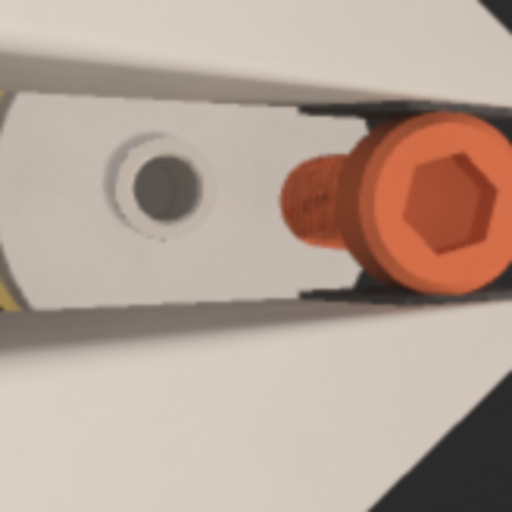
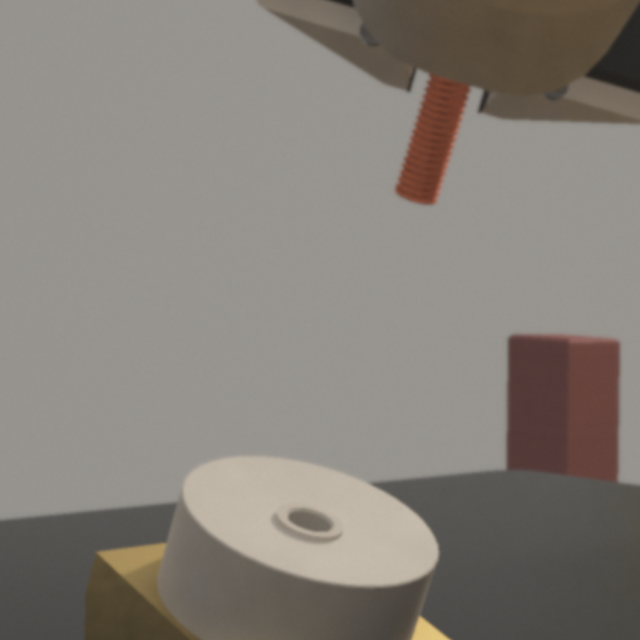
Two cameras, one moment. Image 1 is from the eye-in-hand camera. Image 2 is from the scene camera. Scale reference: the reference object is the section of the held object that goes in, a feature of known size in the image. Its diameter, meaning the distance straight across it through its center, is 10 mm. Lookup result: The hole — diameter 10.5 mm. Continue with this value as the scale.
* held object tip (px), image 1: (322, 201)
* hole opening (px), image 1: (167, 188)
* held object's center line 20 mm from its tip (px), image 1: (380, 202)
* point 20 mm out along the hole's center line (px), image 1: (196, 187)
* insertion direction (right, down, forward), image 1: [-0.38, -0.02, 0.92]
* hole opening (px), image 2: (310, 519)
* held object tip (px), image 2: (415, 197)
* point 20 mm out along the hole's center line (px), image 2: (332, 443)
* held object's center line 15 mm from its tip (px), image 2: (434, 133)
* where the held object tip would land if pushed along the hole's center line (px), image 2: (317, 522)
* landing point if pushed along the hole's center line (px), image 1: (163, 200)

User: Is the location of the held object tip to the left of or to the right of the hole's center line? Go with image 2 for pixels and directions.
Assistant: right

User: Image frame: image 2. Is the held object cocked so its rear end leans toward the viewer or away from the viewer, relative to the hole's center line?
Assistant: toward

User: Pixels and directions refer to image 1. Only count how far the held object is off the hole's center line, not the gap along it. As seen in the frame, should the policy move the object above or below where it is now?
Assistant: Above

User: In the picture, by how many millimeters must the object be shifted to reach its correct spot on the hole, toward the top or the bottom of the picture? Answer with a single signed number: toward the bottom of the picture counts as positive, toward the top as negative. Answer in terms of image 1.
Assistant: -1.9 mm
